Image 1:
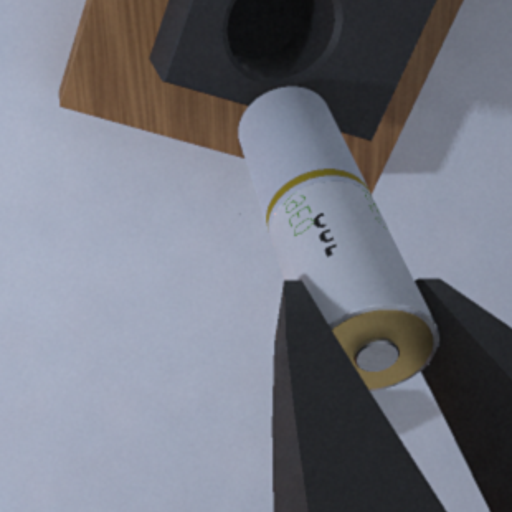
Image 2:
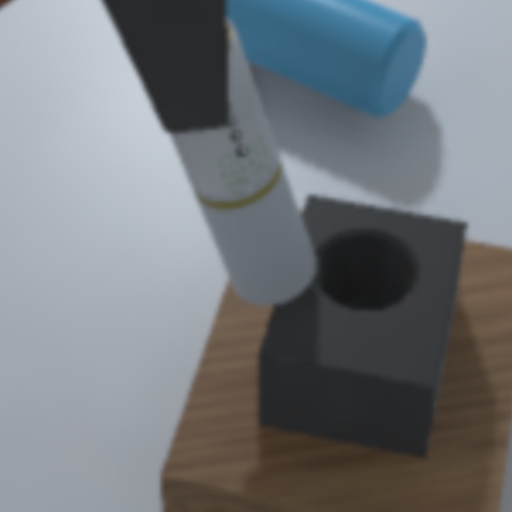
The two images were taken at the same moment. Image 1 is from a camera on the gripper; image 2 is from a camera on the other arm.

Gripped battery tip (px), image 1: (283, 126)
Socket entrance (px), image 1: (282, 26)
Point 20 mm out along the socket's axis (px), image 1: (310, 45)
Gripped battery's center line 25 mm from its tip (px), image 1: (311, 196)
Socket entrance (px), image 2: (365, 268)
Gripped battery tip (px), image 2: (274, 271)
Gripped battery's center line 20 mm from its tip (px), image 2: (249, 208)
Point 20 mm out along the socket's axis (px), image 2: (370, 203)
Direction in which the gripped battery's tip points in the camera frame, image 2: [0.21, 0.75, 0.63]
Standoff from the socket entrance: 0.0023 m
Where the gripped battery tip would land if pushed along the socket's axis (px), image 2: (274, 278)
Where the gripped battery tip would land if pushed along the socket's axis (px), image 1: (280, 123)
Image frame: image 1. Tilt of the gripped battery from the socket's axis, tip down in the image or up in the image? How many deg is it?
15 degrees up
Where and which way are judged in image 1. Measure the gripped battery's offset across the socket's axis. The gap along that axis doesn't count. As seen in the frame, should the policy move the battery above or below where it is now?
Above
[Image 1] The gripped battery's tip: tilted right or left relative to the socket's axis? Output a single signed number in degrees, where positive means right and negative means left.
0
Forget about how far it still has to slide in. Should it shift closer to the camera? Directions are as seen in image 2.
No
